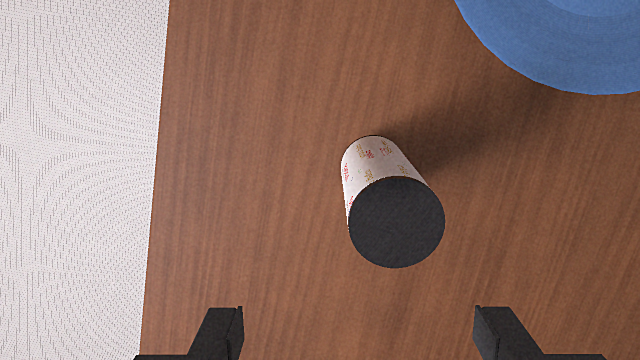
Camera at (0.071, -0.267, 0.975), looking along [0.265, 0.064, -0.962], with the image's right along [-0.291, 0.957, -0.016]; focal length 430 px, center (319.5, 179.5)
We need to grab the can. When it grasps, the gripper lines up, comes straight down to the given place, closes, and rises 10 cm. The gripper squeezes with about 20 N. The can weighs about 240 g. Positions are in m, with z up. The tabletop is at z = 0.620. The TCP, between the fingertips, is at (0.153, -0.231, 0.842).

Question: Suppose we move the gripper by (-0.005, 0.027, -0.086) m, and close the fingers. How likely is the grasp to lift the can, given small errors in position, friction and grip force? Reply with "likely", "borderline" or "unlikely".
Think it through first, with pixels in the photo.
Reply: Open fingertips: (322, 235) and (471, 234)
Their height above the table: 0.136 m
Way in: clear.
Between the pads: nothing. They close 0.002 m short of it.
Answer: unlikely
